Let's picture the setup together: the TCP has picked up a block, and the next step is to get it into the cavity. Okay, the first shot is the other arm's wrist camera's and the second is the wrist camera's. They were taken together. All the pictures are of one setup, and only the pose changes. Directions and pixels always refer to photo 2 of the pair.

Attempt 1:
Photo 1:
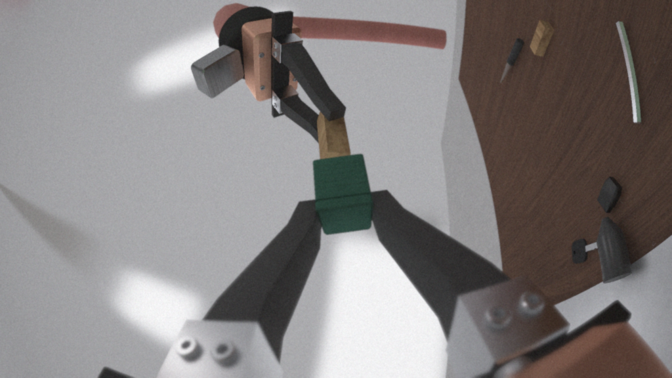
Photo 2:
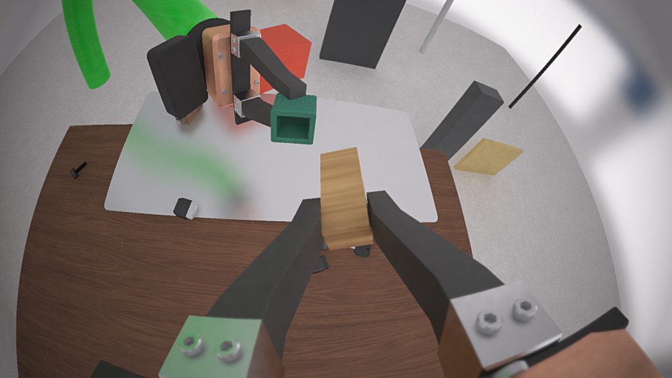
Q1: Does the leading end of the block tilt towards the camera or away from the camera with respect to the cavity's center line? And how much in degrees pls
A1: 0°
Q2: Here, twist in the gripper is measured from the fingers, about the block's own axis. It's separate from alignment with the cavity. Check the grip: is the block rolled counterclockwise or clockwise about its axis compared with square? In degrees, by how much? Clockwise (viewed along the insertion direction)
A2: 7° counterclockwise
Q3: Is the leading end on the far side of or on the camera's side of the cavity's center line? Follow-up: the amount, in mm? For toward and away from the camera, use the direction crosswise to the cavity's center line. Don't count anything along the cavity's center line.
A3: 0.2 mm to the far side
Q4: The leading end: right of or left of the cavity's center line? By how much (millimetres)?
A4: 26.6 mm right
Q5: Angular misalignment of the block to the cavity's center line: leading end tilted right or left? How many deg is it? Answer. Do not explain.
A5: 0°
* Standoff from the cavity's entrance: 27.7 mm

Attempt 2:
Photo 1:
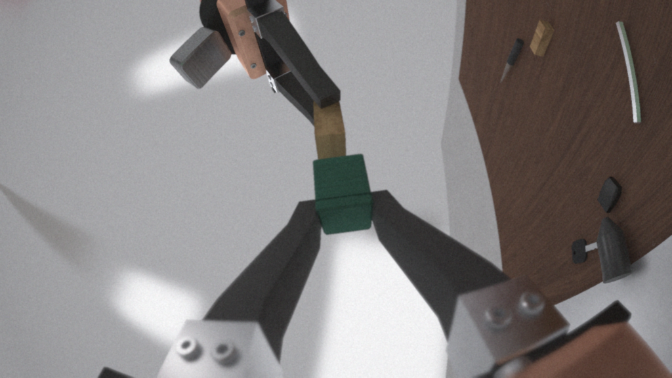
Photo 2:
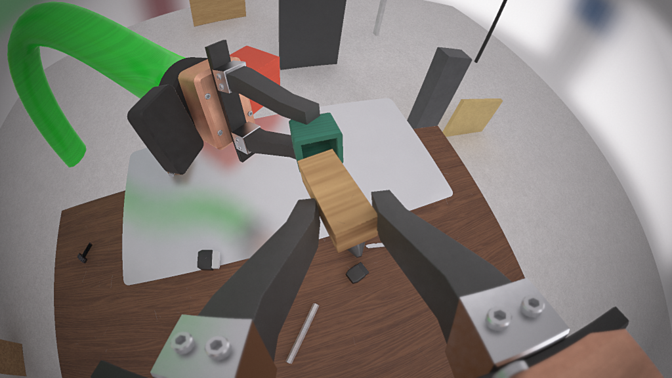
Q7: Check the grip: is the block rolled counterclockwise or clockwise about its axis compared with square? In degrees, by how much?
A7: 0°
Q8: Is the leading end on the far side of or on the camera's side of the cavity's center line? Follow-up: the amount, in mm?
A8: 3.3 mm to the camera's side
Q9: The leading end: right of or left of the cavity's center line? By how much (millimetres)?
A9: 3.8 mm left
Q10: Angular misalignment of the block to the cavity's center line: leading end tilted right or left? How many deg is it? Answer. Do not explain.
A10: 7° left
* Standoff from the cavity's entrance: 12.1 mm

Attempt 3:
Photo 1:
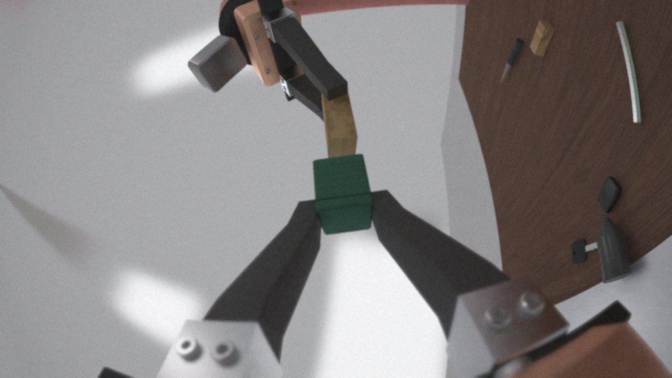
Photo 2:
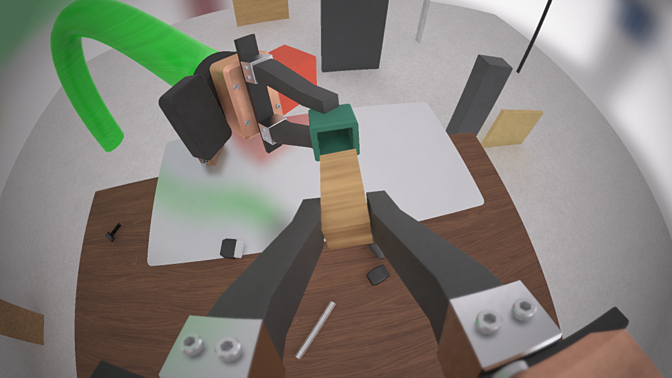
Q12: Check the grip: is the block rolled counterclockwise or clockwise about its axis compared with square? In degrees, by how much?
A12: 6° counterclockwise
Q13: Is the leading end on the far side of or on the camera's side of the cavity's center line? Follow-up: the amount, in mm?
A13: 2.8 mm to the far side
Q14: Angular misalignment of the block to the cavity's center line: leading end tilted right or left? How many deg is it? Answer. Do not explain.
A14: 4° right
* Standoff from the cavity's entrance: 14.8 mm

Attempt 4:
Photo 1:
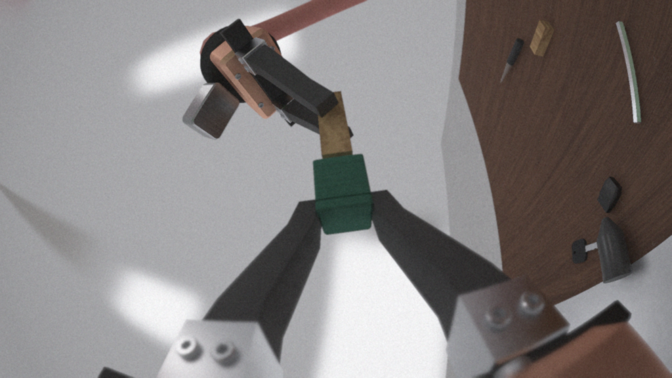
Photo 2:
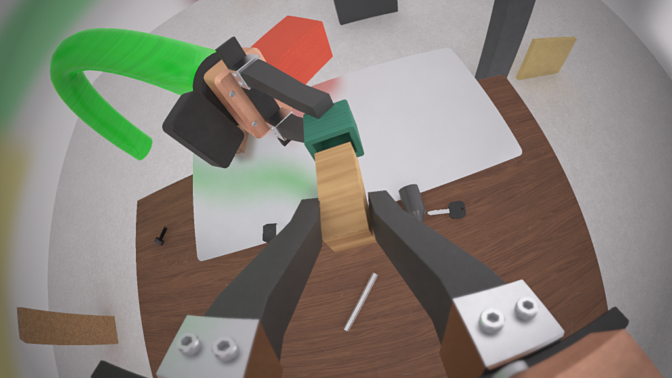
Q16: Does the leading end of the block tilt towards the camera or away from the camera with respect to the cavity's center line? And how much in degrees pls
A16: 0°
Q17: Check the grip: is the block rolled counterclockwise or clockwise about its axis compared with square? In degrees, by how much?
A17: 14° counterclockwise
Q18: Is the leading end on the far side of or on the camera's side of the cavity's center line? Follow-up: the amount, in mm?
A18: 0.1 mm to the camera's side
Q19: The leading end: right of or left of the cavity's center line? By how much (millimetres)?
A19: 0.1 mm right
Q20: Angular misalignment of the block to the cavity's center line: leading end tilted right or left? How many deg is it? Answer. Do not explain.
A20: 0°
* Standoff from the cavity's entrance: 5.6 mm

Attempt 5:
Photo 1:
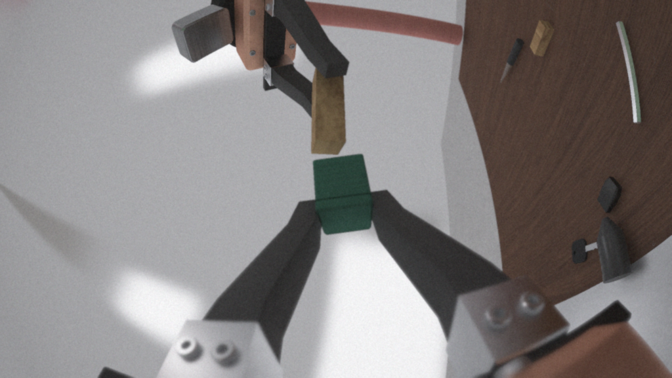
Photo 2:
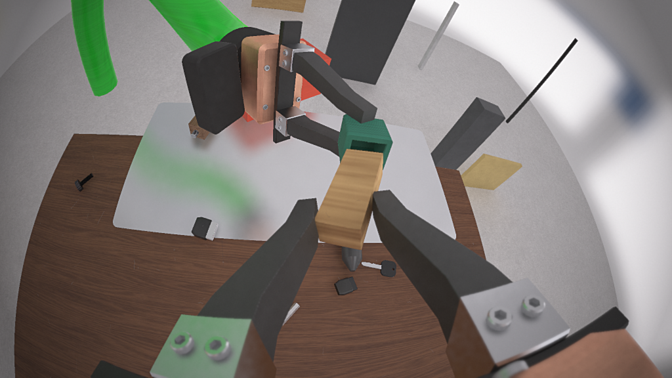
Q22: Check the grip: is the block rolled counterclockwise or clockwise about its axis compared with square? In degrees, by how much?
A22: 0°
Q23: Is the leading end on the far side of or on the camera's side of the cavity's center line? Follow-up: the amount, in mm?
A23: 5.5 mm to the camera's side
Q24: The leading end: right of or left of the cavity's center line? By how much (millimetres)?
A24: 1.6 mm left
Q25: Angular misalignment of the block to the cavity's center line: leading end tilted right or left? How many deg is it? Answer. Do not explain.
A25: 21° right
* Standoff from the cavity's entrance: 13.4 mm

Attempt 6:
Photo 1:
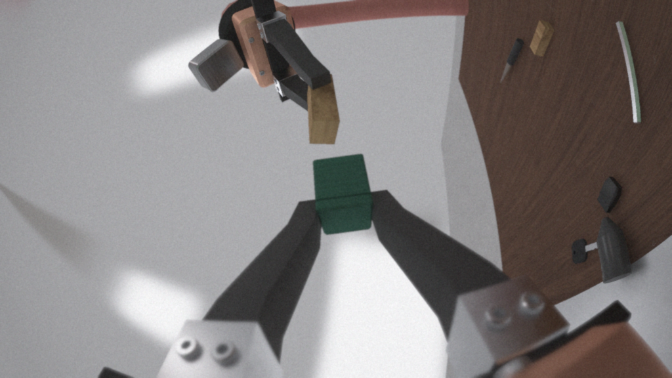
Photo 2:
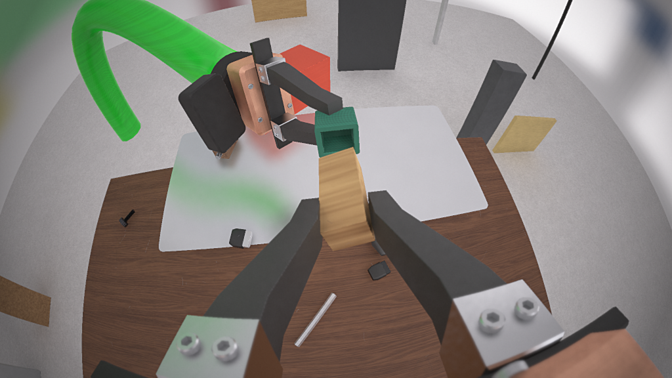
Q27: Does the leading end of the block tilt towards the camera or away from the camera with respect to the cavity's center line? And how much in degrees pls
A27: 0°
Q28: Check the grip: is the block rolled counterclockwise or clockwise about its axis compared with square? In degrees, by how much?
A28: 14° counterclockwise
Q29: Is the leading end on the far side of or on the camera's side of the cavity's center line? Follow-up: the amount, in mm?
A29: 5.4 mm to the camera's side
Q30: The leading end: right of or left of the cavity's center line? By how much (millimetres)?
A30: 0.0 mm
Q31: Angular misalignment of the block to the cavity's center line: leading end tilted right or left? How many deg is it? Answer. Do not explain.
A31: 0°
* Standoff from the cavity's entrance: 27.7 mm
